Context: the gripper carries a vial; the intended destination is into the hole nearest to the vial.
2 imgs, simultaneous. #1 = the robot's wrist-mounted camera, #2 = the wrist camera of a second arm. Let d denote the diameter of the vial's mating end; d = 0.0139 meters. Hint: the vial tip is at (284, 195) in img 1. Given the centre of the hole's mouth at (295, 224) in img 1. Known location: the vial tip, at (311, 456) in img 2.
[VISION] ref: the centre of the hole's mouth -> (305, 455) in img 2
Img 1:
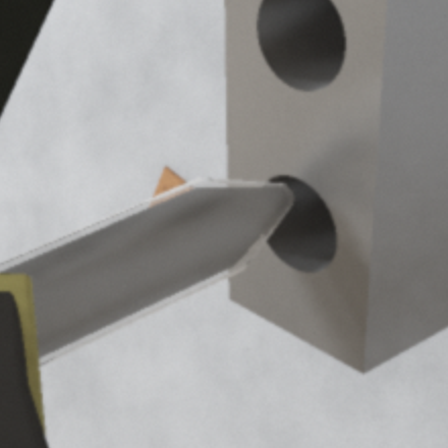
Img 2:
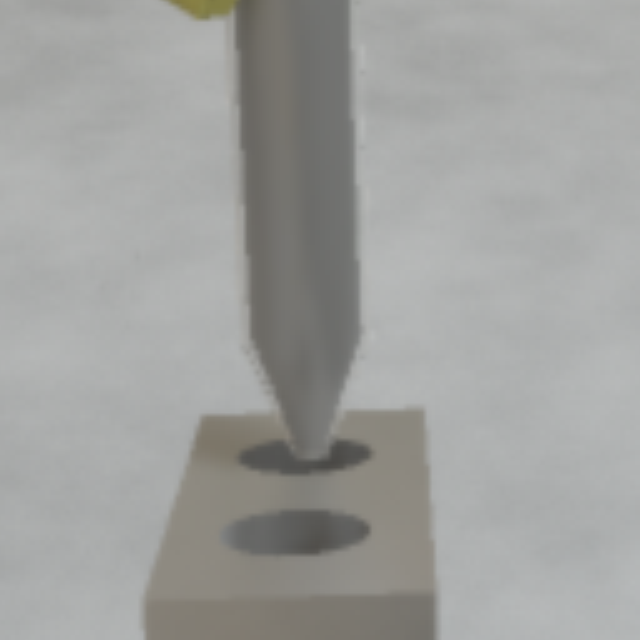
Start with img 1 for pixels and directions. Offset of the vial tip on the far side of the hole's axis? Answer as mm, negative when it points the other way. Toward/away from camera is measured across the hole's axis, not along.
-2.3
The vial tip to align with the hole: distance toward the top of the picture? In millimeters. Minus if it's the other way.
-4.3
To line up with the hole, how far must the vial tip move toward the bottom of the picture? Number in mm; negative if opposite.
4.3
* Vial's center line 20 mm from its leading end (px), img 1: (173, 245)
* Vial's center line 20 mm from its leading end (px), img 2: (303, 273)
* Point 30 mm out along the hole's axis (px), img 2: (293, 184)
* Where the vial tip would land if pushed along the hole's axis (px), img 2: (311, 467)
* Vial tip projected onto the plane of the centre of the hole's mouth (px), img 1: (291, 192)
